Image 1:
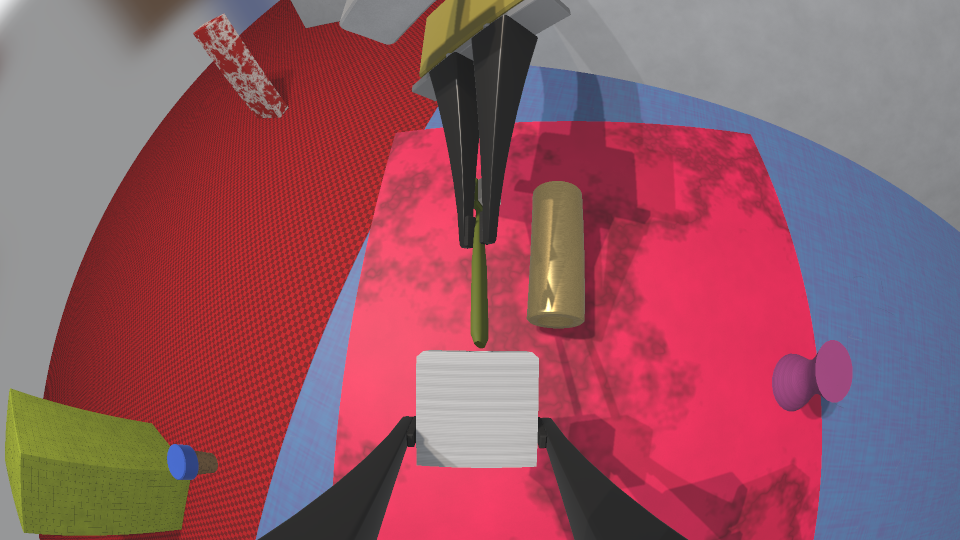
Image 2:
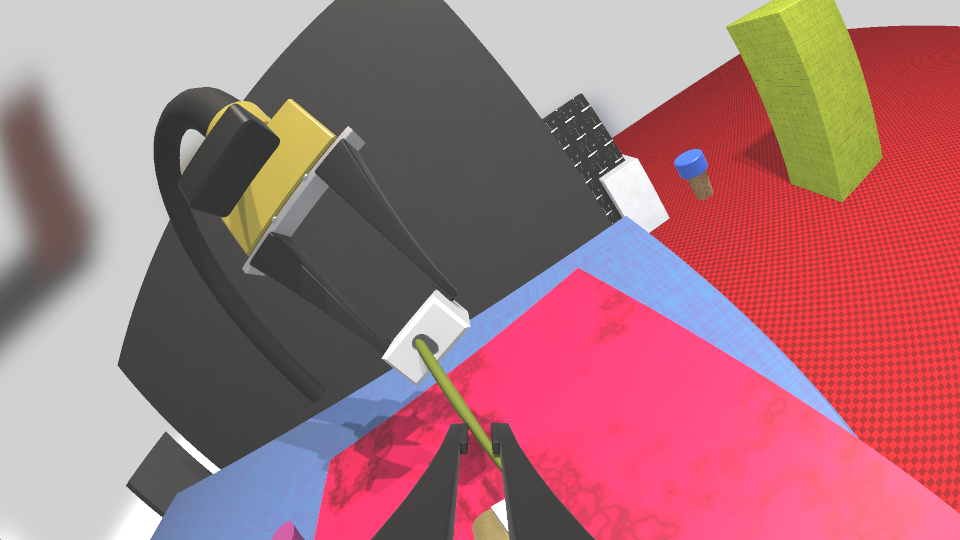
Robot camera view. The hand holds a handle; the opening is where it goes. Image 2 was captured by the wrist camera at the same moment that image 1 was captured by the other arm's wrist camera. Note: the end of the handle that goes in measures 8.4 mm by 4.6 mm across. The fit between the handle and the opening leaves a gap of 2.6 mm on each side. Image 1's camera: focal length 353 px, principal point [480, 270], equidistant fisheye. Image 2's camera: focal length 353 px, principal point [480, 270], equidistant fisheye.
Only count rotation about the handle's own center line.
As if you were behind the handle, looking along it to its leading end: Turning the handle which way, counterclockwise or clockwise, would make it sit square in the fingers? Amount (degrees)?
9° clockwise
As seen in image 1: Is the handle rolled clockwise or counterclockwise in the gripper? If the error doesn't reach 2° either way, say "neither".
clockwise
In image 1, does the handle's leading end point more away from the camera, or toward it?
toward
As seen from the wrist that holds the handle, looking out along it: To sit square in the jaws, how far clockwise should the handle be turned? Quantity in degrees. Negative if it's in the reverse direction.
9
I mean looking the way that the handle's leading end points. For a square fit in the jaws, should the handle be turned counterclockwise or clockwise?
clockwise
